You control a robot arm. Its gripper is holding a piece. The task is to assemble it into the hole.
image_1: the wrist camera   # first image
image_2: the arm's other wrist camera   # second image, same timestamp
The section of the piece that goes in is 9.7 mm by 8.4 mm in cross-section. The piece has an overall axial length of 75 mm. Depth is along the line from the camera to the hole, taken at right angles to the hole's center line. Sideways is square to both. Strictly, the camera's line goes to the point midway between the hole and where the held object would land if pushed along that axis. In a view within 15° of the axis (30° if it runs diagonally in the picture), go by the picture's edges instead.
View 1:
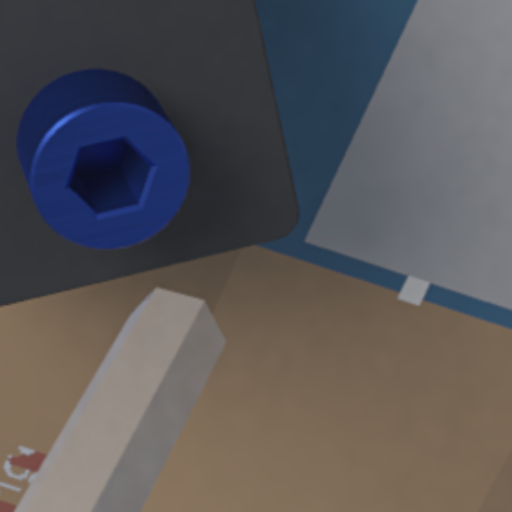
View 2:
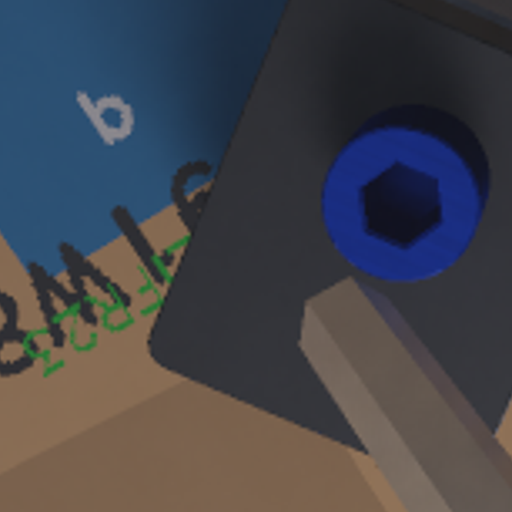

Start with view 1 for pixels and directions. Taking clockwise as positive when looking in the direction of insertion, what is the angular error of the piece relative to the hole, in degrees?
15.6°
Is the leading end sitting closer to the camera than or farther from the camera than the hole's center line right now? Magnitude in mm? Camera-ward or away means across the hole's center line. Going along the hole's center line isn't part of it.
Closer, 1 mm
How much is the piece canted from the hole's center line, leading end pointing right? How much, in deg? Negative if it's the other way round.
30.5
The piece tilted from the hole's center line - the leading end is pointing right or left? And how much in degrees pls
Right, 30.5 deg
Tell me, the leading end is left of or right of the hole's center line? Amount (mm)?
0 mm
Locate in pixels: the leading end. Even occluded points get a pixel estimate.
(179, 325)
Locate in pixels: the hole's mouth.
(110, 178)
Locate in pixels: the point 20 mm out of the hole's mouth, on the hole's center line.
(144, 248)
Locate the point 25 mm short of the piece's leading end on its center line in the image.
(94, 480)
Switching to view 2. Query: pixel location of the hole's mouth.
(400, 205)
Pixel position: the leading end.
(341, 318)
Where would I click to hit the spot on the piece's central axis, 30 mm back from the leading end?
(455, 478)
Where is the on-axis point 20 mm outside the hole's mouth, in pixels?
(372, 254)
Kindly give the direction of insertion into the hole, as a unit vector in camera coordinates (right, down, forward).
[0.02, -0.14, 0.99]
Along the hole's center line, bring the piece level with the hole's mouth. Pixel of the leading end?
(400, 211)
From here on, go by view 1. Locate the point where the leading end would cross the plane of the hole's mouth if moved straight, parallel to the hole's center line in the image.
(106, 174)
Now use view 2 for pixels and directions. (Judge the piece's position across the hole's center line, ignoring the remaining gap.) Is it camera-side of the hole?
No.
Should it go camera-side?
Yes.
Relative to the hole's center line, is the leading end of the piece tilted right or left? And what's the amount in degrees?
Left, 30.3 deg
